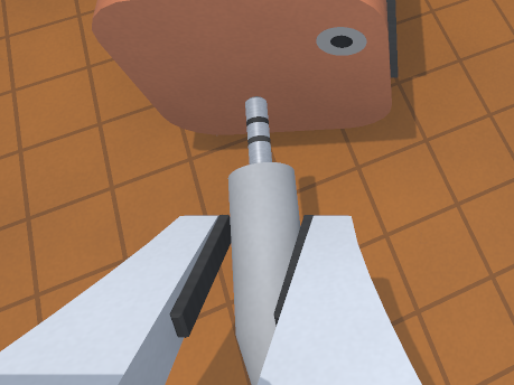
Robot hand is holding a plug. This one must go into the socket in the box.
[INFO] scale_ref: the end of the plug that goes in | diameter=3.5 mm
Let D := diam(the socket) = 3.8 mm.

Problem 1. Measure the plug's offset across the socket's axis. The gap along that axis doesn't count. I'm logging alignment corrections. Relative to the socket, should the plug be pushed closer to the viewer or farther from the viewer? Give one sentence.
It should be pushed closer to the viewer.
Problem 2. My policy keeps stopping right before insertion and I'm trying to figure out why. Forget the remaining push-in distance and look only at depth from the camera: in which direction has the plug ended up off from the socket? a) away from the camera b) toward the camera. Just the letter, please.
a
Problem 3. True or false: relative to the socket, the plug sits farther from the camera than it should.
True
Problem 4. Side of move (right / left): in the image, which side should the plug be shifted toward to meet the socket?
Right
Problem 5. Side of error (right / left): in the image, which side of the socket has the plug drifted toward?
Left
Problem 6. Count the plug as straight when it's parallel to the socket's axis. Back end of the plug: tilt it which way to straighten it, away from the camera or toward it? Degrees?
Away from the camera, 1.9°
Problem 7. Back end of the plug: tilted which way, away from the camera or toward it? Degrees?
Toward the camera, 1.9°
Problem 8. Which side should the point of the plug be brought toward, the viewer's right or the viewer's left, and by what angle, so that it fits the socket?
The viewer's right, 7.8°
